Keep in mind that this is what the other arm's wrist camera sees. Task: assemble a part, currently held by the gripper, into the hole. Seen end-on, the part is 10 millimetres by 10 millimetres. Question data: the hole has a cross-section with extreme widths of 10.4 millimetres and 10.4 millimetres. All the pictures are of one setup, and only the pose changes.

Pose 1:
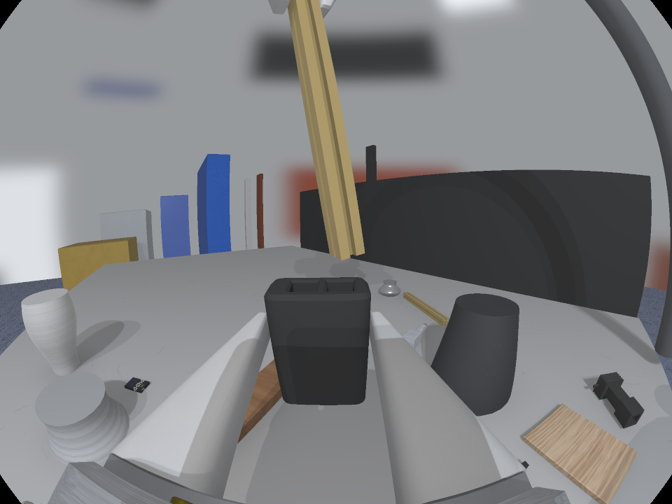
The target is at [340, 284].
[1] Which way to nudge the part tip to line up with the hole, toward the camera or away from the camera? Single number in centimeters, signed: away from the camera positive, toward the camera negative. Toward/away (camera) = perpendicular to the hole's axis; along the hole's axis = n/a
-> -0.2
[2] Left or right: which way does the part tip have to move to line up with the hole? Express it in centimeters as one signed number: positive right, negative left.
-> -0.3
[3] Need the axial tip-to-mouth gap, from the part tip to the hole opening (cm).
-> 1.2 cm

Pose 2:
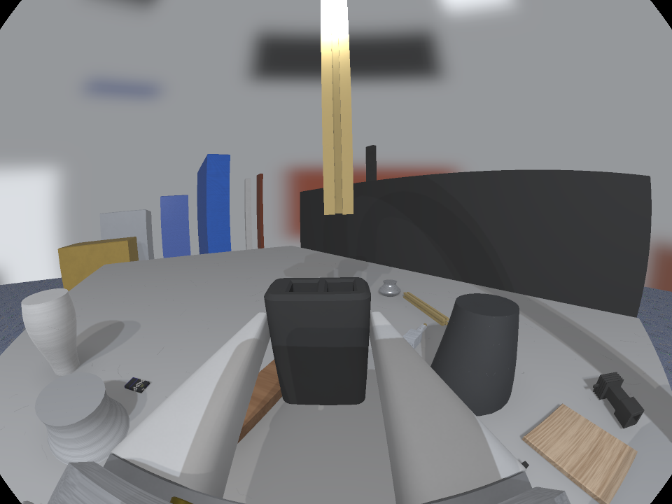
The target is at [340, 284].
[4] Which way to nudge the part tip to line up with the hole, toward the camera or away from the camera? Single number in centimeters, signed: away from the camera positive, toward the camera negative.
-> 0.0
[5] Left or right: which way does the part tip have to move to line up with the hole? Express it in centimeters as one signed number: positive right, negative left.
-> 0.0
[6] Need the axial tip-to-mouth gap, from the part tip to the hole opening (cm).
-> 2.8 cm

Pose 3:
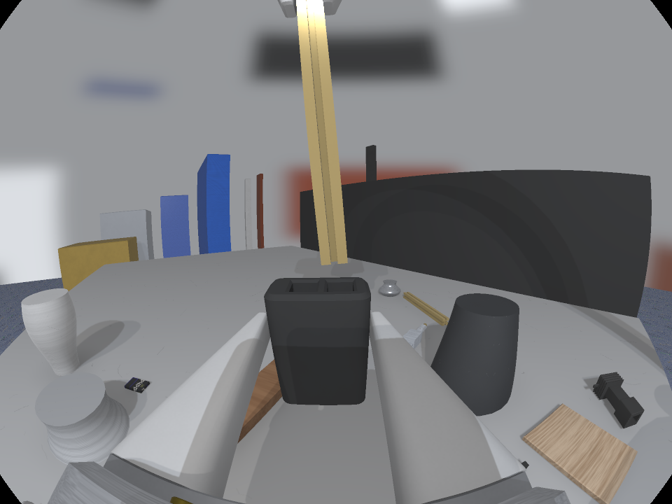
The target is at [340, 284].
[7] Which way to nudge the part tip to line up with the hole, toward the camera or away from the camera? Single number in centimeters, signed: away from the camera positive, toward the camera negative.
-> -0.4
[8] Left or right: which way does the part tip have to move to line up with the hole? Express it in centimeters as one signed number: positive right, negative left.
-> 0.2
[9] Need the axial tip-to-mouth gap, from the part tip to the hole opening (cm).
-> 0.9 cm

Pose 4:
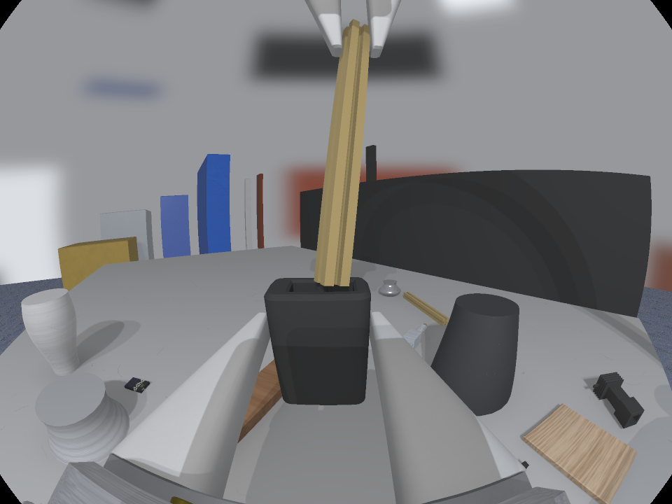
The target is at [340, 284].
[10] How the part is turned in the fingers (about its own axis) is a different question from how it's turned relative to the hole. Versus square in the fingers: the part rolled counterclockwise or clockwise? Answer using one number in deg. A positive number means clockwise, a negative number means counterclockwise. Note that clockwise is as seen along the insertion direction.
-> -27
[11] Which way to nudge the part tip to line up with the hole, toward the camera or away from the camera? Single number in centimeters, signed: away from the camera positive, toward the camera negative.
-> 0.3
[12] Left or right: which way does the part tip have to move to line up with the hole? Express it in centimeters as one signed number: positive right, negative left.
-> 0.4
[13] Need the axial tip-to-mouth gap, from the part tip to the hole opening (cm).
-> 0.2 cm

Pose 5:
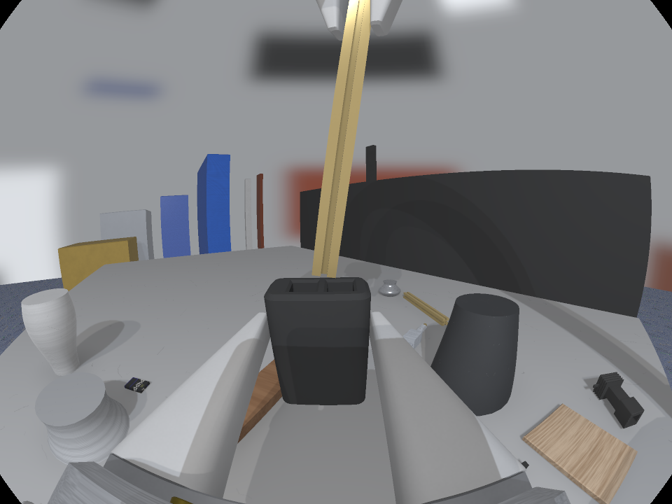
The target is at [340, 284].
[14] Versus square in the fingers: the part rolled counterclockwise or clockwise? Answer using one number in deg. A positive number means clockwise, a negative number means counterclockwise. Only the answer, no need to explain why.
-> -24
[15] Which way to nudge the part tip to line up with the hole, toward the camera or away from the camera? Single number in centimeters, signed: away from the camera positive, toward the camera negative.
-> -1.2
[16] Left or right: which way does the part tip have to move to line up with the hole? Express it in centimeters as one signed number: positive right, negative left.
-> 0.6
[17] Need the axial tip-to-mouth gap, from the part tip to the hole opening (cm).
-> 0.1 cm

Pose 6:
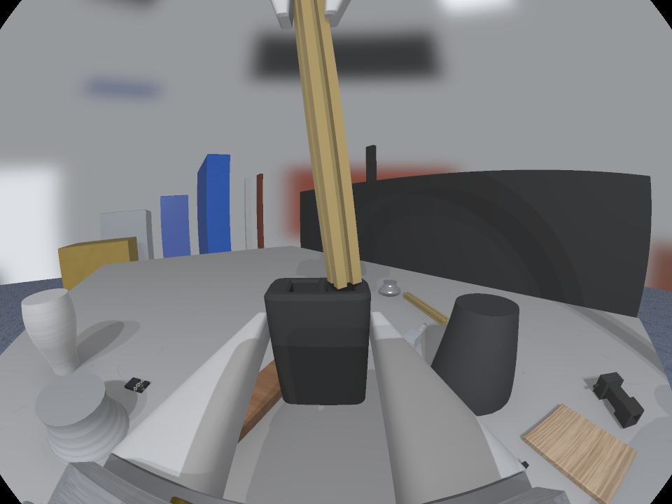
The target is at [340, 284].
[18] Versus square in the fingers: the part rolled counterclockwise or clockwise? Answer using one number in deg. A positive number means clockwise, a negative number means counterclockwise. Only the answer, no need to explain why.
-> -25
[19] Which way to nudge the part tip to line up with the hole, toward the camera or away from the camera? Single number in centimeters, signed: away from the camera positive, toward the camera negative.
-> 0.0
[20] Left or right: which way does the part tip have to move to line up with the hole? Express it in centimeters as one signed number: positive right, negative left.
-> -0.2
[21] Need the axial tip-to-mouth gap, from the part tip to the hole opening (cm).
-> 0.2 cm
